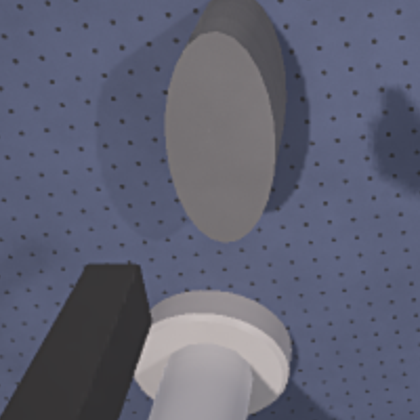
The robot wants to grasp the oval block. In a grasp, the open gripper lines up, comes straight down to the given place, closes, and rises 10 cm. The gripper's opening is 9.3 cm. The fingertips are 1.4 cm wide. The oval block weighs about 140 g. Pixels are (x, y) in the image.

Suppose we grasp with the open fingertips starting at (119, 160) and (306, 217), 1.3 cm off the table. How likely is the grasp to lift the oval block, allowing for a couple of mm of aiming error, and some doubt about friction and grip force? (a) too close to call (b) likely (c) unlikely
a
